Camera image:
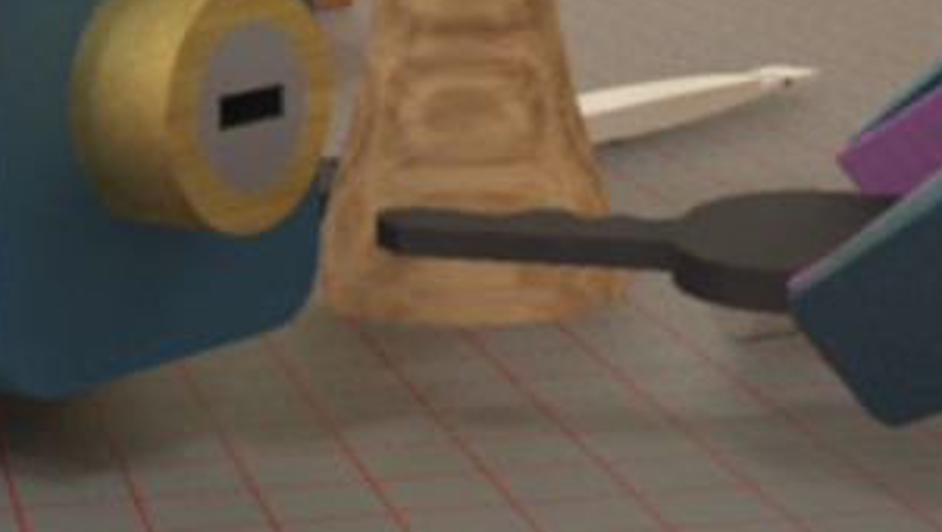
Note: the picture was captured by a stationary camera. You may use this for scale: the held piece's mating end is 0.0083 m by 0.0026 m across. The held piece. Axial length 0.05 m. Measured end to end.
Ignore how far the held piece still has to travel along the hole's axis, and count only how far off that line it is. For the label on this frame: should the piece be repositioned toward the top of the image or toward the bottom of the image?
Top

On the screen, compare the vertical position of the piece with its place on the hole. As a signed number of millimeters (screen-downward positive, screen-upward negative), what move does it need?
-9.0 mm

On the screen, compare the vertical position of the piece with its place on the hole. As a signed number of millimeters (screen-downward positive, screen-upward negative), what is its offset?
+9.0 mm

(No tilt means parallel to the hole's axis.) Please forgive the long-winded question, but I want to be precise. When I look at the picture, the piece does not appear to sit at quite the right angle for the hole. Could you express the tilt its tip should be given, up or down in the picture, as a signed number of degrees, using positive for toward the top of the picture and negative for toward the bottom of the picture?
+3°

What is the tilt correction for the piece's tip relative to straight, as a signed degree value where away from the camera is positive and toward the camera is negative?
+20°

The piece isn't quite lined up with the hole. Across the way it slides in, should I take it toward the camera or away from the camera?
toward
